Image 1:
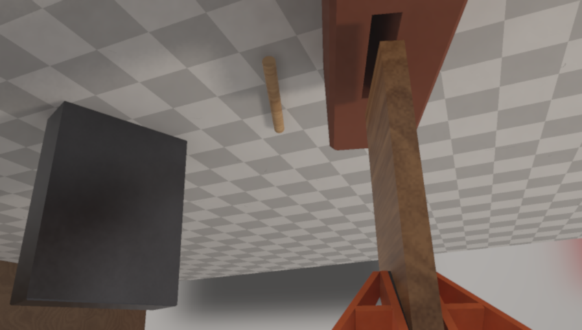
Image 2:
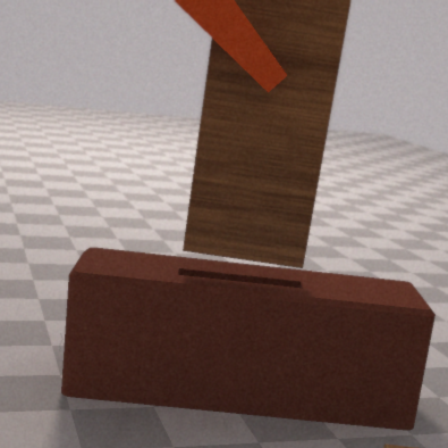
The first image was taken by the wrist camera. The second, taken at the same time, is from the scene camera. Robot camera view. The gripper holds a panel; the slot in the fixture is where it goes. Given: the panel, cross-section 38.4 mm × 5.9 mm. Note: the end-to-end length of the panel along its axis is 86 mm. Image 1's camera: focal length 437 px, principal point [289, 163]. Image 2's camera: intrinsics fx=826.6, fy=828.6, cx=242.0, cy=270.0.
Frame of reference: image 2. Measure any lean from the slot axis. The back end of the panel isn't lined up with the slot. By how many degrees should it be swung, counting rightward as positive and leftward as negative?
-2°

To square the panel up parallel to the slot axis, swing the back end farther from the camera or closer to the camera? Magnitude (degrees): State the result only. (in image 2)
farther, 1°
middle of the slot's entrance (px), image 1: [378, 62]
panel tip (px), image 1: [381, 82]
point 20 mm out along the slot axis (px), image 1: [387, 122]
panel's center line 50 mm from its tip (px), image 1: [401, 259]
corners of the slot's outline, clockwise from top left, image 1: [371, 15], [401, 12], [383, 97], [361, 99]
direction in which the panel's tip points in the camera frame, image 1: [-0.02, -0.93, 0.36]
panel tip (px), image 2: [242, 257]
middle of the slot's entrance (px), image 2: [240, 278]
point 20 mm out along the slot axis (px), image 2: [248, 217]
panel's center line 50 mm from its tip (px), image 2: [267, 99]
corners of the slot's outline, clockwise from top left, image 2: [179, 268], [300, 281], [302, 288], [178, 274]
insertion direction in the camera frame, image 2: [-0.12, 0.96, 0.27]
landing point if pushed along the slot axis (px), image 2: [240, 278]
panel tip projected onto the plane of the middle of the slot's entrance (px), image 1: [378, 62]
